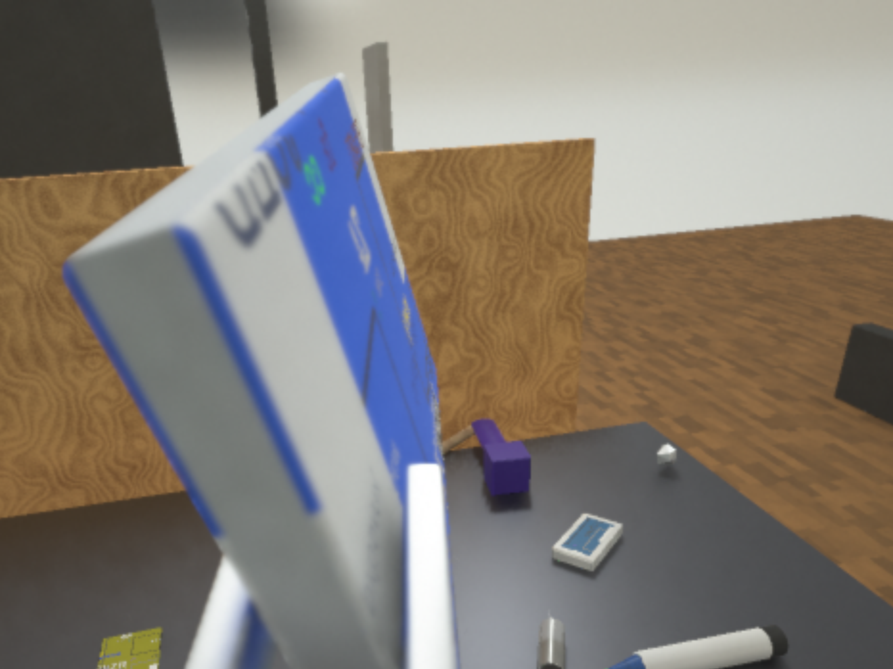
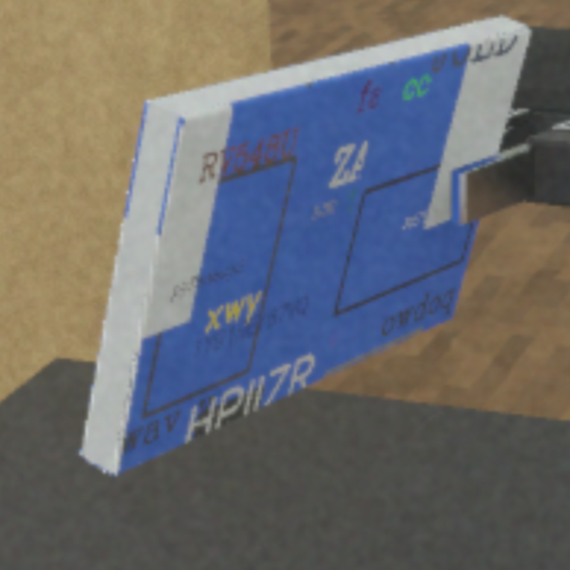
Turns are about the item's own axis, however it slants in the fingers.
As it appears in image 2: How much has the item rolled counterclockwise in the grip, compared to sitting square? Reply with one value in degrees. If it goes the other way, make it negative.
-16.8

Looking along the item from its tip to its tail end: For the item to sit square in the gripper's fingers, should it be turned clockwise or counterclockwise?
counterclockwise

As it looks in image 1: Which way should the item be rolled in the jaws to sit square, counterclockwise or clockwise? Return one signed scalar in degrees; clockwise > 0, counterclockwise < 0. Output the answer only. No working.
16.8
